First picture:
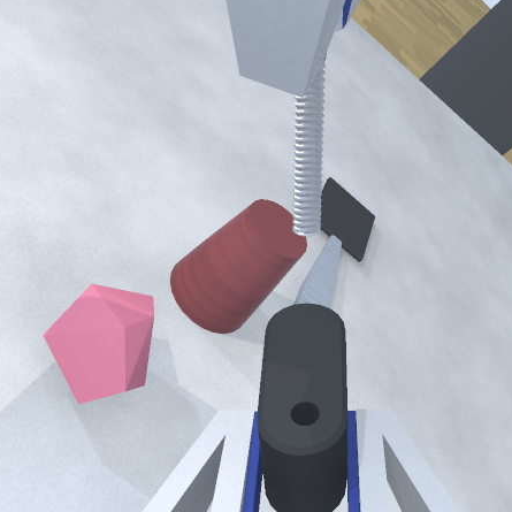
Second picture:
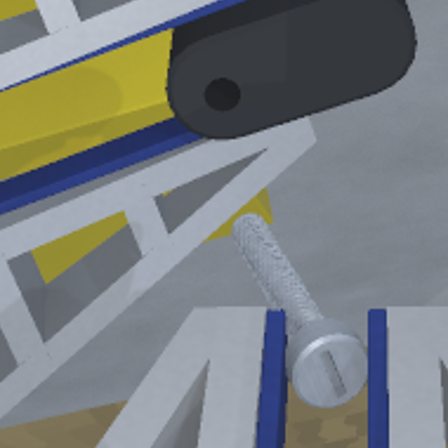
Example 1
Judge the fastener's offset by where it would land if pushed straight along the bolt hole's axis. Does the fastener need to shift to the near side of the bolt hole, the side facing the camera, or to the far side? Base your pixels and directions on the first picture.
near
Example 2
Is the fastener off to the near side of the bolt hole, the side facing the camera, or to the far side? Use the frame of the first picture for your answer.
far
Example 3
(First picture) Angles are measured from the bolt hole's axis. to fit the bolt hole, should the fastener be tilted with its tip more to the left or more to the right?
right
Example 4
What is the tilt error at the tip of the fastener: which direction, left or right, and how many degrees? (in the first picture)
Left, 3°
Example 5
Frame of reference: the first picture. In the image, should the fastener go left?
Yes
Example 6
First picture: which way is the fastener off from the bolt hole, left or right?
right
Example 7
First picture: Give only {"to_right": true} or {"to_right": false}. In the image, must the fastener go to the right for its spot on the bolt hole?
{"to_right": false}
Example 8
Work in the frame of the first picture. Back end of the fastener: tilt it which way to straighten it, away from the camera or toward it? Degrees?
Toward the camera, 14°
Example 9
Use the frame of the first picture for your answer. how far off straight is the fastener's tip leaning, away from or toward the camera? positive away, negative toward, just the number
-14°
